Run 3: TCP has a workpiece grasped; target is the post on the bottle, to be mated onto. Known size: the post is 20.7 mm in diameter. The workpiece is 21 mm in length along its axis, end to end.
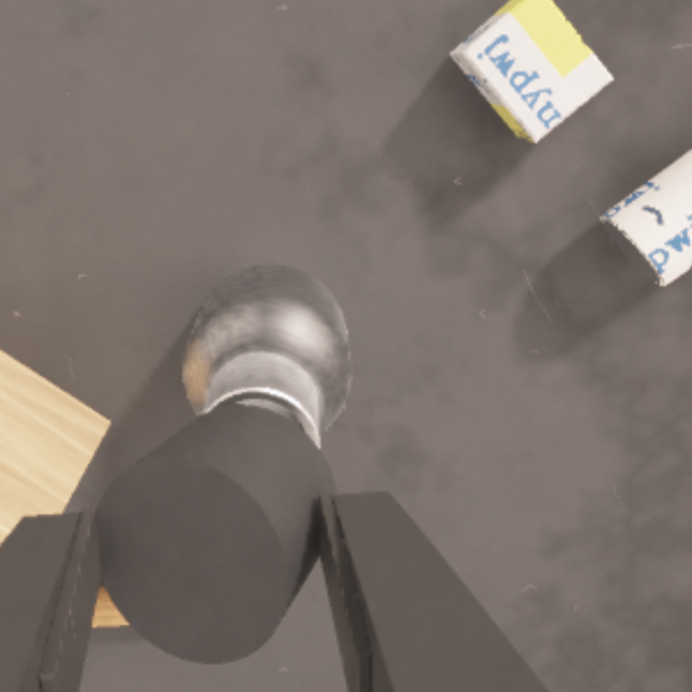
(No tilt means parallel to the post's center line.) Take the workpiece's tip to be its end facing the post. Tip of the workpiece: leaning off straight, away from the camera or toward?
Away
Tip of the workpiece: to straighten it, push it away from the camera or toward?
Toward
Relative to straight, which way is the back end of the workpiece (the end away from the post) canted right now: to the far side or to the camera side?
Camera side
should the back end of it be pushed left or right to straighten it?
right
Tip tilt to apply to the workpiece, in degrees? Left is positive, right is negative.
+19°
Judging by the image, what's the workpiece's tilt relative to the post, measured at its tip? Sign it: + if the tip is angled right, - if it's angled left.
19°
